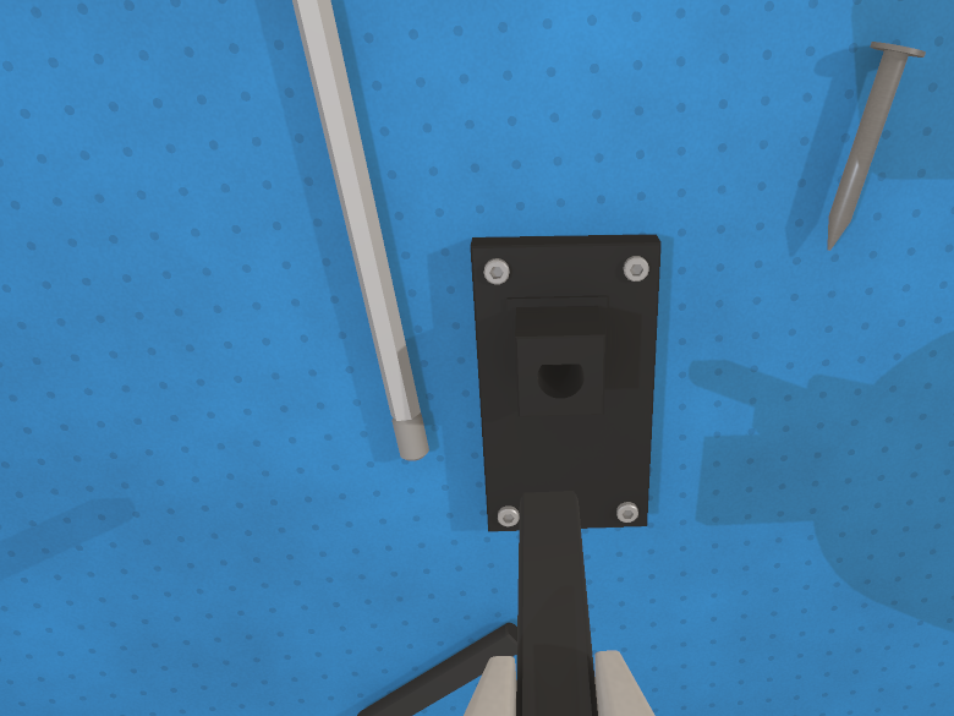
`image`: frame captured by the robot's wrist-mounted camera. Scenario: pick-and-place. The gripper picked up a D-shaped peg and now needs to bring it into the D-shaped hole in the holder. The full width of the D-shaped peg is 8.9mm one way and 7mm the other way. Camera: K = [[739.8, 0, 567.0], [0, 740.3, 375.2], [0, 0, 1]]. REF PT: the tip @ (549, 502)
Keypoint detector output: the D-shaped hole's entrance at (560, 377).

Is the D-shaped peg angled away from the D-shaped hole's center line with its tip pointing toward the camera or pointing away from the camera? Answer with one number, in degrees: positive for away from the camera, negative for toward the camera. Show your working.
If it were straight, the D-shaped peg would be seen about 35° from end-on
It's seen about 39° from end-on
Its rear end leans 39 - 35 = 4° away from the camera, so its tip points toward the camera
So: -4

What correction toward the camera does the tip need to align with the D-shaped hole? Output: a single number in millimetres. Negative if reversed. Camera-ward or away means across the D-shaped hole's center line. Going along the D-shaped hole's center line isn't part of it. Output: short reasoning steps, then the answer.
Tip at (549, 502), D-shaped hole at (560, 377)
Gap along the axis ≈ 45.0 mm
Pushed straight in, it lands at (543, 375)
Its miss has a component of 2.8 px toward the camera
Scale that way ≈ 4.38 px/mm
Offset = 2.8 / 4.38 = 0.6 mm
So: -0.6

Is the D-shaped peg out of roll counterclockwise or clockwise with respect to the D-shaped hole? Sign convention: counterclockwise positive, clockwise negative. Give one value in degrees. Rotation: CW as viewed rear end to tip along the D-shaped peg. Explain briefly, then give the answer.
Across its tip, its midline runs from (523, 503) to (574, 501)
Matched to the D-shaped hole, that would run from (523, 503) to (574, 502)
So it's rolled about 1° counterclockwise
So: 1

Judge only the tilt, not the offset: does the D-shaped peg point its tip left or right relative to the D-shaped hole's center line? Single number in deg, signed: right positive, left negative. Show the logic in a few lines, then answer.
Tip at (549, 502)
30 mm back along its center line: (555, 666)
If it were straight, that would be at (555, 654)
The difference has a component of 1.5 px left
At about 8.68 px/mm, that's 1.5 / 8.68 = 0.2 mm
Its rear end leans asin(0.2 / 30) = 0° that way
So: 0

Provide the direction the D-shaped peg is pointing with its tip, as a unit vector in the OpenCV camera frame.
[-0.05, -0.48, 0.87]
